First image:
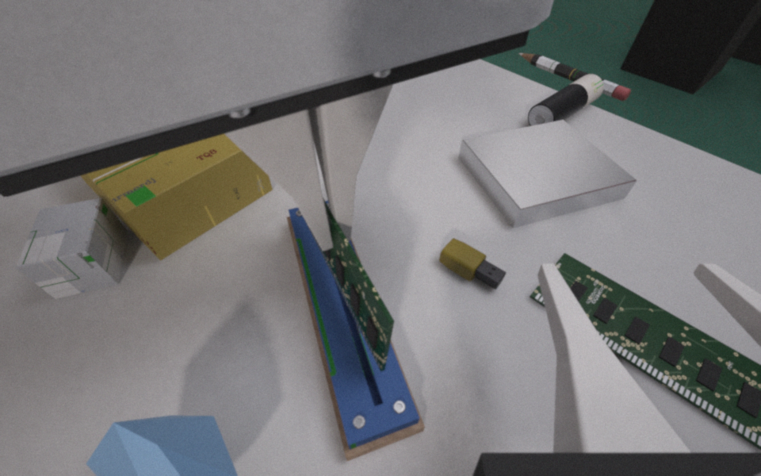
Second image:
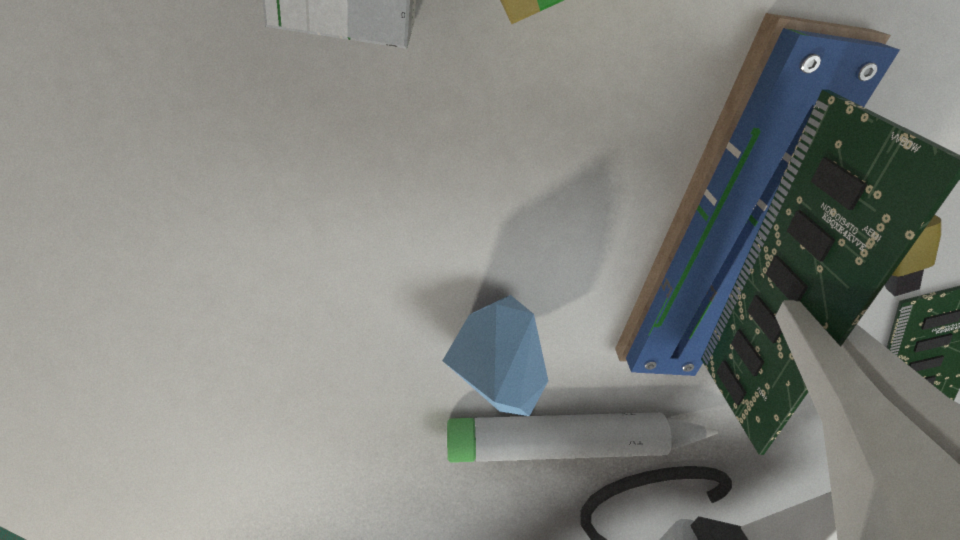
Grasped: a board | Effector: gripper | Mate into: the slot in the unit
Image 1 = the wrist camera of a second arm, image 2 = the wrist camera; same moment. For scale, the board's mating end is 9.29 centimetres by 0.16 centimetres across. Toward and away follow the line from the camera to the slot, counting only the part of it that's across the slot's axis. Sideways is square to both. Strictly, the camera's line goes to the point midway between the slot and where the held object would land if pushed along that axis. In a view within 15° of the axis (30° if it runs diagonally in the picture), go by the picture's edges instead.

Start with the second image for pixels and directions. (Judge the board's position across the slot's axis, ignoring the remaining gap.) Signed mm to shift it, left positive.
4.6 mm

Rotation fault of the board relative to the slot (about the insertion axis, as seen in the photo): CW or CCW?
CCW

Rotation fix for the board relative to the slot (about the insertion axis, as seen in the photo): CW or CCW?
CW

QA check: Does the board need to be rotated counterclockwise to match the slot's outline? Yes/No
No

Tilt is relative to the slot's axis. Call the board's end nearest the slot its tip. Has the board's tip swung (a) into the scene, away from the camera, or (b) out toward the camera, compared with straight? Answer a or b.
b

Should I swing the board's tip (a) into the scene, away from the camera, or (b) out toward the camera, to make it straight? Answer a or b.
a

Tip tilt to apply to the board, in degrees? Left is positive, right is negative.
-2°

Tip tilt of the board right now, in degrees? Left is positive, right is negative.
+2°

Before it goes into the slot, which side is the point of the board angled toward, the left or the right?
It's angled toward the left.

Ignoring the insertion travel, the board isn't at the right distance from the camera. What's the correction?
Move it farther from the camera.

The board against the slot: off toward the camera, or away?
toward the camera

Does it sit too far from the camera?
No.
